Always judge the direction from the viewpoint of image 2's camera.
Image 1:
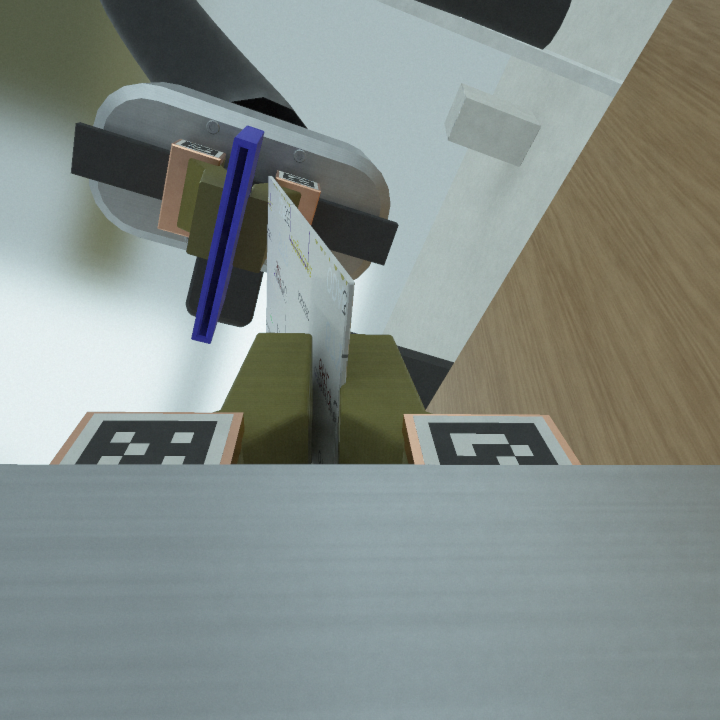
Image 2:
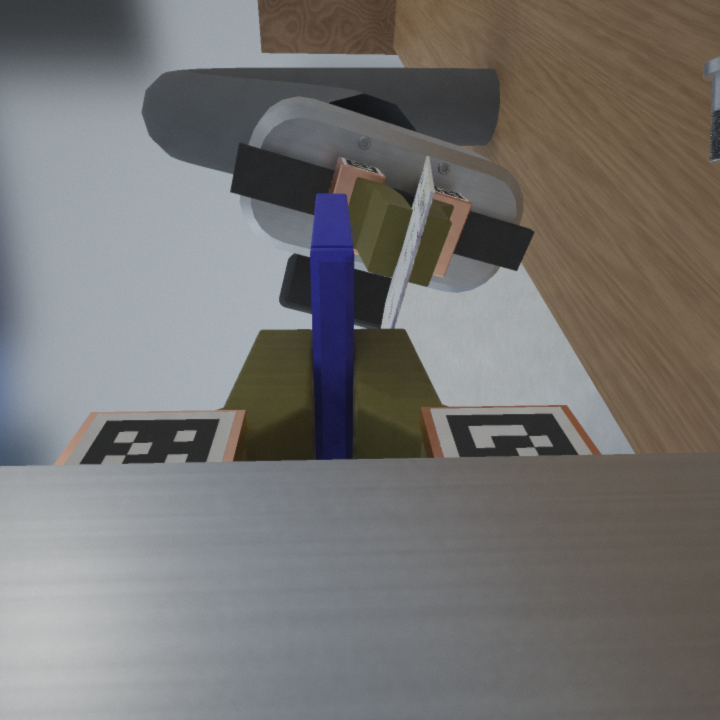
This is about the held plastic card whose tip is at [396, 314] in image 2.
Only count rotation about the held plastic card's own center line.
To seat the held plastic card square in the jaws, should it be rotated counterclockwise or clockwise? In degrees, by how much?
3° clockwise
